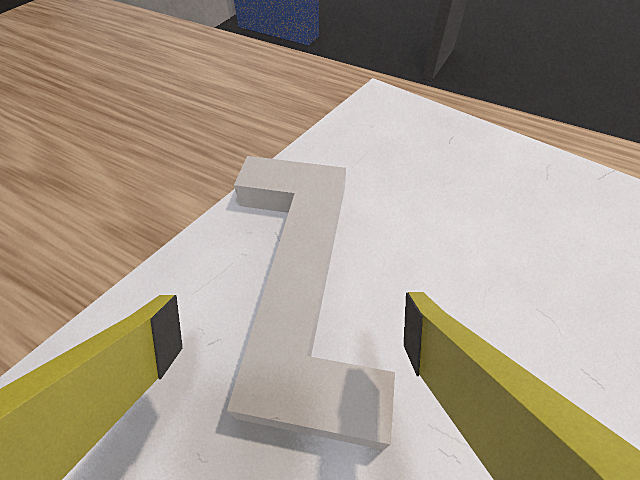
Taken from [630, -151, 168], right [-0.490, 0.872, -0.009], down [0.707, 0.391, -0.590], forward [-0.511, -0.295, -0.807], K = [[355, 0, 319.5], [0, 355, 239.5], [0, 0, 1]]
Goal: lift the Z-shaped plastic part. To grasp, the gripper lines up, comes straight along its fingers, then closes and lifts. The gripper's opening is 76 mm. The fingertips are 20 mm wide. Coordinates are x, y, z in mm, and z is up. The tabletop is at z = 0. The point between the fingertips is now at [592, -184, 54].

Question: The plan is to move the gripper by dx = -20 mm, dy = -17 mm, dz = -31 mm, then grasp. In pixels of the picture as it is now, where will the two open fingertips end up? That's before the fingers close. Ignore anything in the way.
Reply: [206, 295] and [374, 293]

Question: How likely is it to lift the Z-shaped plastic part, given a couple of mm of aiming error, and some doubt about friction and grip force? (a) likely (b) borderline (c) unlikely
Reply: b
